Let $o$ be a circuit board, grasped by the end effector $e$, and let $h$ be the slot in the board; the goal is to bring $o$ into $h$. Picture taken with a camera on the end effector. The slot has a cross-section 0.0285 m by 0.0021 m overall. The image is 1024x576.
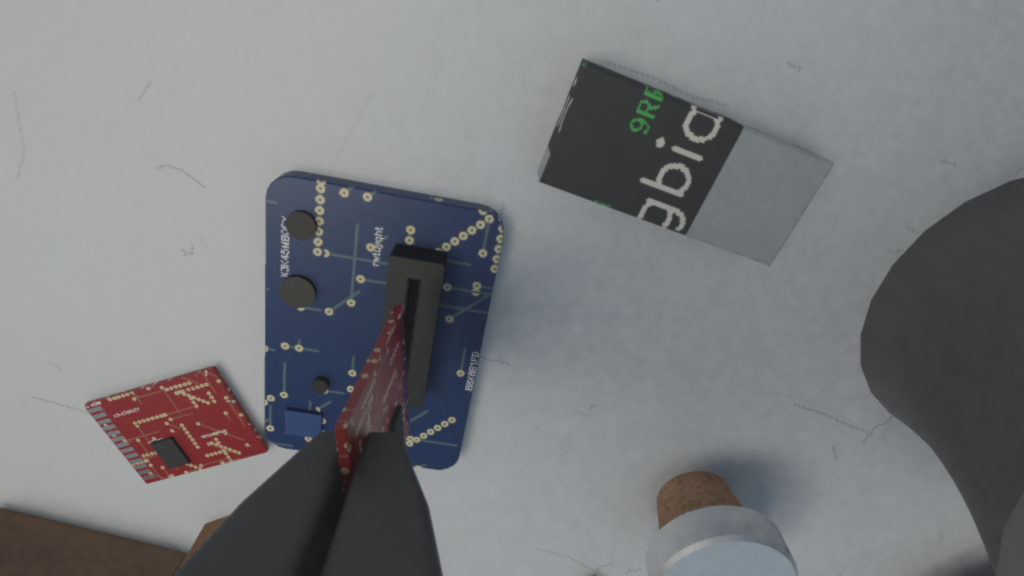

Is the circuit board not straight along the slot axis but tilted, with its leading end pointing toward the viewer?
No
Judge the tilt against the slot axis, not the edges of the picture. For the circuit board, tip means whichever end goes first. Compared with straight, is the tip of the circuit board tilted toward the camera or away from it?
The tip is tilted 2° away from the camera.
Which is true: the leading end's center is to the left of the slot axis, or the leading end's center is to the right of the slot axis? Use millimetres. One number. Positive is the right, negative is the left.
1.0
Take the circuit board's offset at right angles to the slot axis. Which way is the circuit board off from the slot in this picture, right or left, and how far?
Right, 1.0 mm
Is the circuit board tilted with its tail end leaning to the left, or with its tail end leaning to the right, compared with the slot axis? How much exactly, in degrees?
3° left
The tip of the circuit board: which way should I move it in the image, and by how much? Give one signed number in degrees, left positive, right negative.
3°
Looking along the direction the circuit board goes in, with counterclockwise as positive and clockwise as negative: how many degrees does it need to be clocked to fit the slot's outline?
-9°
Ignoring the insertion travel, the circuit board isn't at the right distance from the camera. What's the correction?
Move it farther from the camera.
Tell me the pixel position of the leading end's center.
(403, 368)
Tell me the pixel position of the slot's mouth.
(406, 337)
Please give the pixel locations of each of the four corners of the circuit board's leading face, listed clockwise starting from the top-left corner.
(395, 304), (403, 304), (410, 425), (402, 425)
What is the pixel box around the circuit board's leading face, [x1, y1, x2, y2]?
[395, 304, 410, 425]
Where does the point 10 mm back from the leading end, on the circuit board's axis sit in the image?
(391, 397)
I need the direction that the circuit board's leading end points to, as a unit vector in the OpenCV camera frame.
[0.03, -0.41, 0.91]
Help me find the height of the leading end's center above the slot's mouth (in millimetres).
13.9
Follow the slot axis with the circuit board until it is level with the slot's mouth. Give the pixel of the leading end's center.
(413, 331)
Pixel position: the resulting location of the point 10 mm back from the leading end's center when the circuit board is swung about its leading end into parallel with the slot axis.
(394, 399)
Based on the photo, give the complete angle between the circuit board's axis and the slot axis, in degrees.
3
